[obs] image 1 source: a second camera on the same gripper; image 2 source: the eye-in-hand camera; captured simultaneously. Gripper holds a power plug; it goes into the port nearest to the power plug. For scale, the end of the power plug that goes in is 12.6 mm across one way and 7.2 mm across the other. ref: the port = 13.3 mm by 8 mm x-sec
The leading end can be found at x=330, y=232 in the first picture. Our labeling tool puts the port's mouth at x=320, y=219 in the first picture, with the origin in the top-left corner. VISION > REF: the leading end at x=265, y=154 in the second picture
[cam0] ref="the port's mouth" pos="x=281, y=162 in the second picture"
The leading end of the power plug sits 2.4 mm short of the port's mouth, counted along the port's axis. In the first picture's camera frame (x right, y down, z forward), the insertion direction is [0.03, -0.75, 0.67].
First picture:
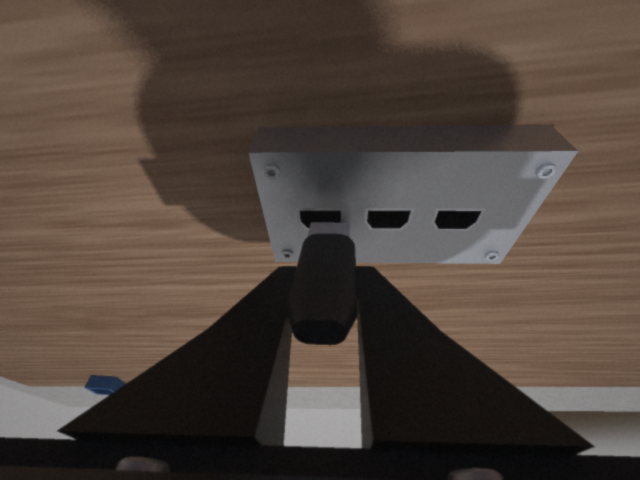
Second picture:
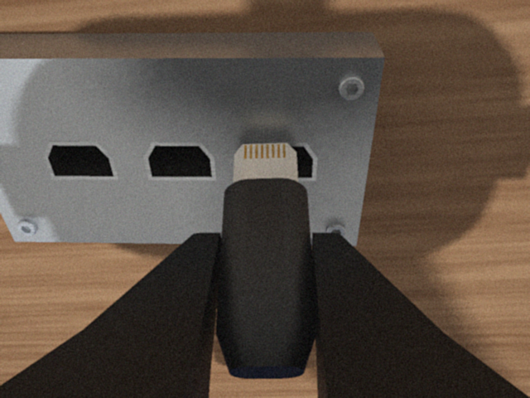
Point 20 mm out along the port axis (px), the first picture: x=317, y=268
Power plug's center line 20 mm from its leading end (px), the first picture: x=326, y=267
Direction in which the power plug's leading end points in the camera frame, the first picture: [0.07, -0.52, 0.85]
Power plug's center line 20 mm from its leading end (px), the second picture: x=265, y=240
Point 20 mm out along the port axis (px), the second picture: x=280, y=224
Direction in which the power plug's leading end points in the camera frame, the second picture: [0.00, -0.82, 0.57]
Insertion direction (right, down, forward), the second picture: [0.04, -0.62, 0.79]
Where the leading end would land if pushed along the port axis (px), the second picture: x=265, y=148
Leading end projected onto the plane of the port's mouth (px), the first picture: x=330, y=226
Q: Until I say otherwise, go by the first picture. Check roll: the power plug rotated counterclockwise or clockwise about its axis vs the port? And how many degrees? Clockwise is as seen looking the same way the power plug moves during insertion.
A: Counterclockwise, 1°
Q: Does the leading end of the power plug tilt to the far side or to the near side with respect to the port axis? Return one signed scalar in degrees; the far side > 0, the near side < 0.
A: +17
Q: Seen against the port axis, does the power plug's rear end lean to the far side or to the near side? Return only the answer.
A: Near side
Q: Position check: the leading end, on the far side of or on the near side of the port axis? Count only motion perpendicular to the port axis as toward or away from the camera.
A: Far side
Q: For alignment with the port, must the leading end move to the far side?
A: No
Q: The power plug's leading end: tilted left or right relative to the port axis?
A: Right
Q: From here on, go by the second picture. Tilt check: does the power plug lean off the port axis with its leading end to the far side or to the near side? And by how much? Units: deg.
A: Near side, 17°
